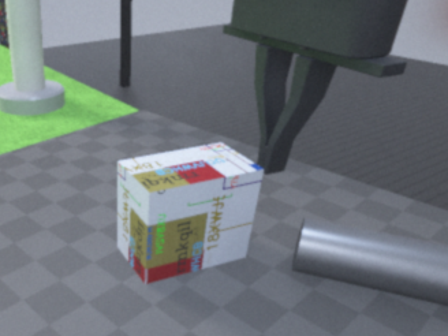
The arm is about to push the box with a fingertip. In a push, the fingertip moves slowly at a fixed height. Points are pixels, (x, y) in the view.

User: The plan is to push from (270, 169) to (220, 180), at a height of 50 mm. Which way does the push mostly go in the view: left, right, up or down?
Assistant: left

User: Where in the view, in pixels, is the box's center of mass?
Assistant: (184, 211)

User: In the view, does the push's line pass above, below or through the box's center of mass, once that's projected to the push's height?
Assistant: Through it

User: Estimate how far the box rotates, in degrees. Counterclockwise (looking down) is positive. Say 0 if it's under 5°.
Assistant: 0
